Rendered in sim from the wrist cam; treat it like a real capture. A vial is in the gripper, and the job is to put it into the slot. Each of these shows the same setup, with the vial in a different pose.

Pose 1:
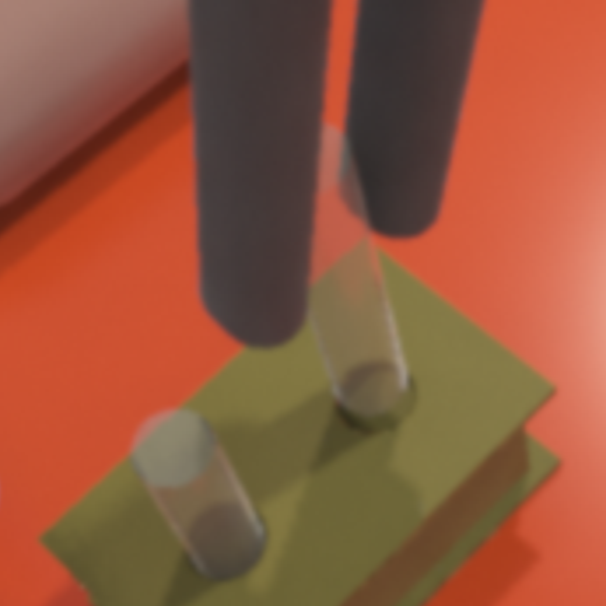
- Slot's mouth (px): (374, 396)
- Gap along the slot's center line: 2.9 mm

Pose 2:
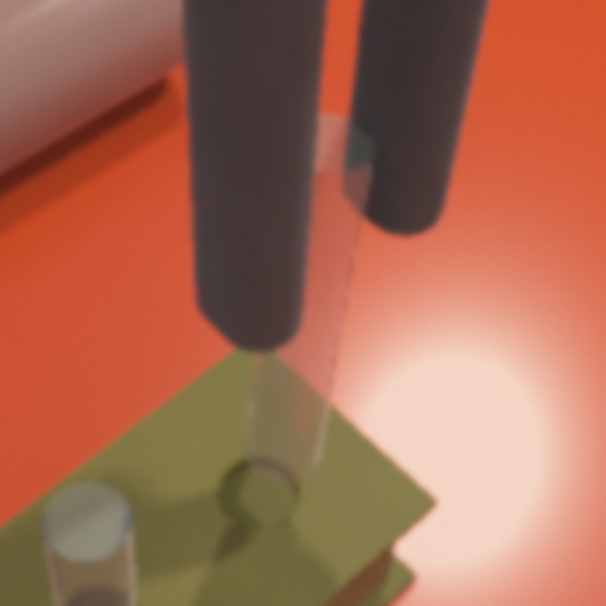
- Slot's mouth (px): (258, 492)
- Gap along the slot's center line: 9.2 mm

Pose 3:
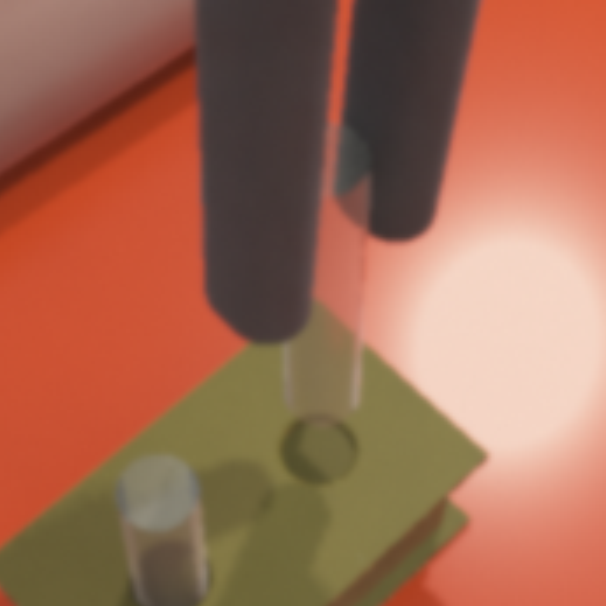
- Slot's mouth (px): (317, 449)
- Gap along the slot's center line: 13.5 mm

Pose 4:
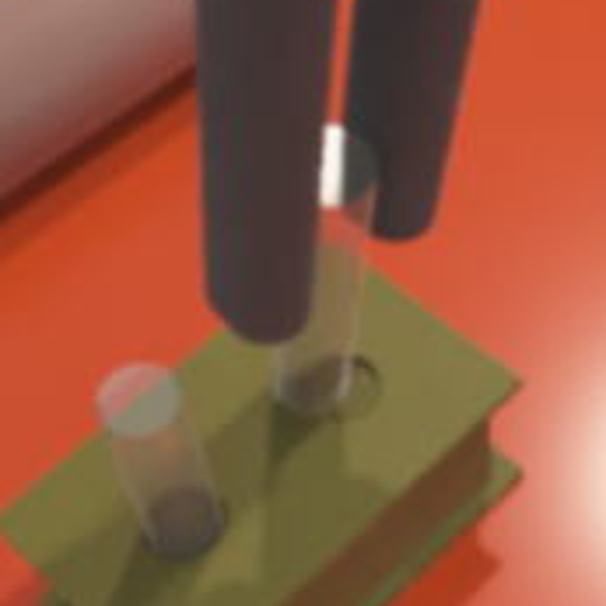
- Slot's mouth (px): (339, 386)
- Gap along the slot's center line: 0.9 mm

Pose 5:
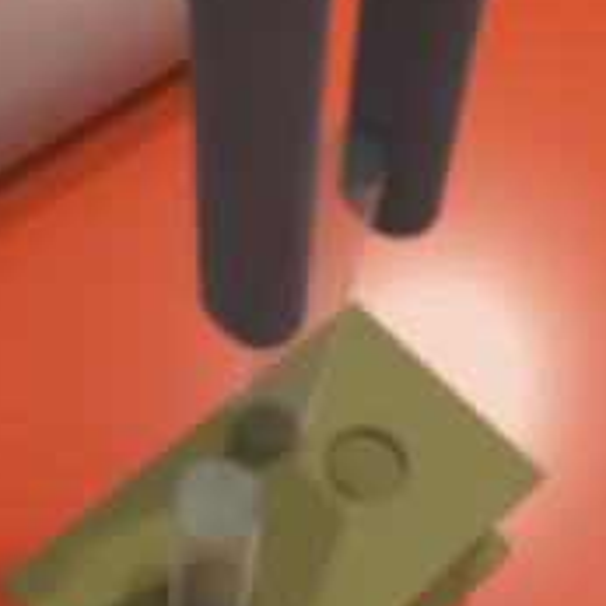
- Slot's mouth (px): (365, 464)
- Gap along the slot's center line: 1.8 mm

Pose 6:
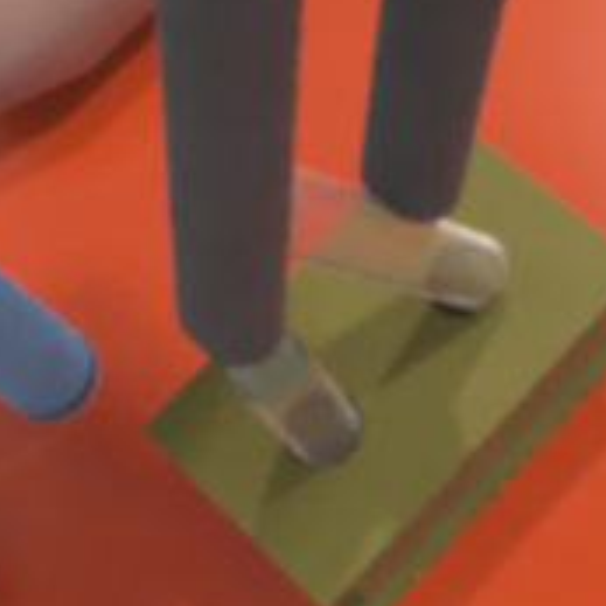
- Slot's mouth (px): (462, 280)
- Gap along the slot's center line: 2.7 mm

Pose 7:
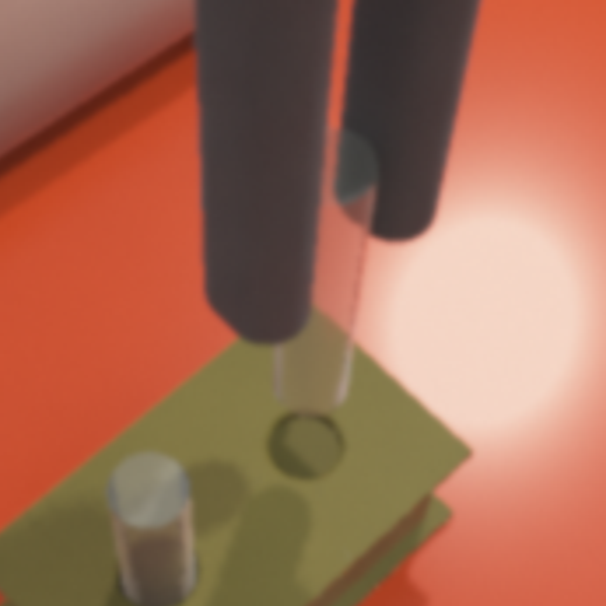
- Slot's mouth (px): (304, 444)
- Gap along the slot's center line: 15.4 mm
